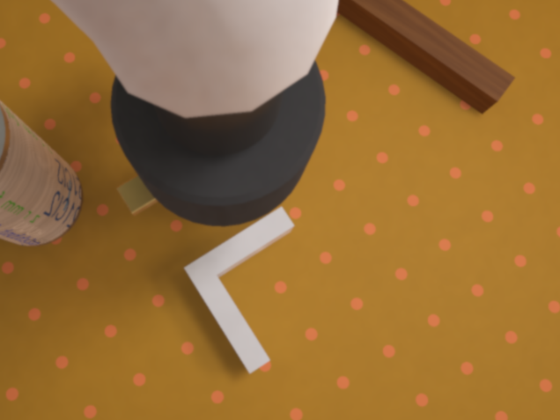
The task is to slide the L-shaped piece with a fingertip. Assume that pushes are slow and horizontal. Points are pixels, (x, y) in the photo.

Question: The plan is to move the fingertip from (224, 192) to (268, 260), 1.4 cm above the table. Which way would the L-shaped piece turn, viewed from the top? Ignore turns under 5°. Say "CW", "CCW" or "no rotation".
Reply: CW
